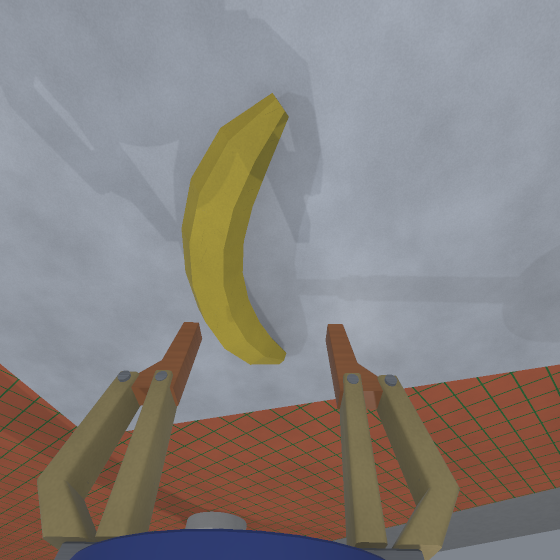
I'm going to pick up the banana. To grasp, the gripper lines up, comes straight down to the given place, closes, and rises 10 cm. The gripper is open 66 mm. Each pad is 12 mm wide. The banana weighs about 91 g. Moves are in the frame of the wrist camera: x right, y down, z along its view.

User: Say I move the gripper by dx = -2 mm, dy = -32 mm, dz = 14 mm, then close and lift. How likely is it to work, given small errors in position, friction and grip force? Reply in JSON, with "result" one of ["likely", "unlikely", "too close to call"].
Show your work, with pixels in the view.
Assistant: Open fingertips: [205, 271] and [319, 272]
Their height above the table: 14 mm
Way in: a finger hits the banana at [192, 285].
Answer: {"result": "unlikely"}
